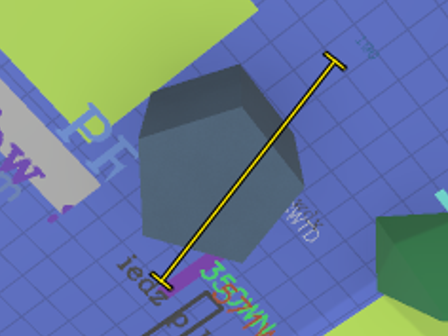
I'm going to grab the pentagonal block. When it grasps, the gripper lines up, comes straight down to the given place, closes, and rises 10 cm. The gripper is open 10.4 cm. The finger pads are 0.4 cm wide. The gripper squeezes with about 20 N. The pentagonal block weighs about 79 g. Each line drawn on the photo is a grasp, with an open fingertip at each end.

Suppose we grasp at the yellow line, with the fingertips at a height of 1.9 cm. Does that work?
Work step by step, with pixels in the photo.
Open fingertips: (161, 281) and (334, 60)
Way in: clear.
The fingers overlap it by 2.5 cm from their tips.
Width at the pads: 4.2 cm
Once gripped, the pads press on it about 20° from head-on.
Weight: about 79 g
Center of mass: (215, 159), 1.3 cm horizontally from the middle of where it's gripped
The pads can hold that.
Answer: Yes
